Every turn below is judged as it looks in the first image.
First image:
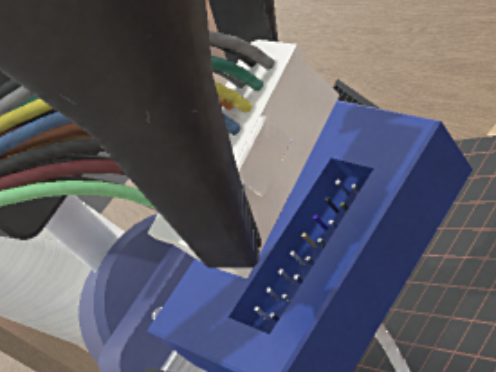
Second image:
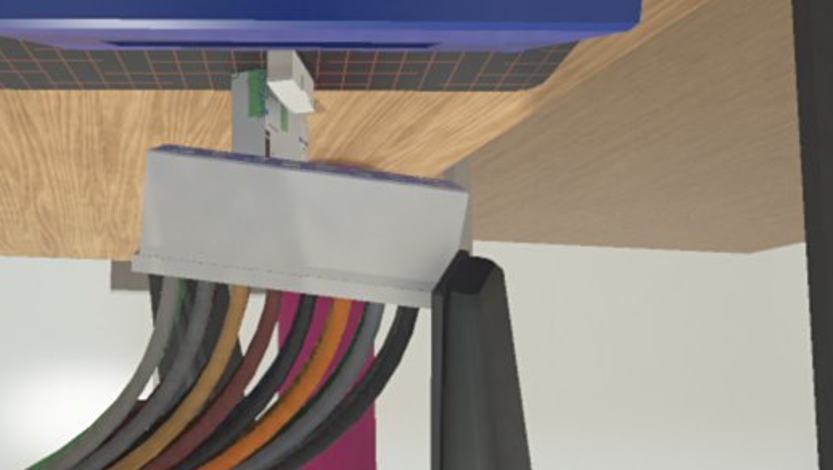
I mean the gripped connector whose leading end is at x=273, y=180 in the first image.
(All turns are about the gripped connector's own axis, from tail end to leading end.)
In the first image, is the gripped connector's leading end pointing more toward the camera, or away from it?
Away

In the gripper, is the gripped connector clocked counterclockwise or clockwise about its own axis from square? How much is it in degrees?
Clockwise, 27°
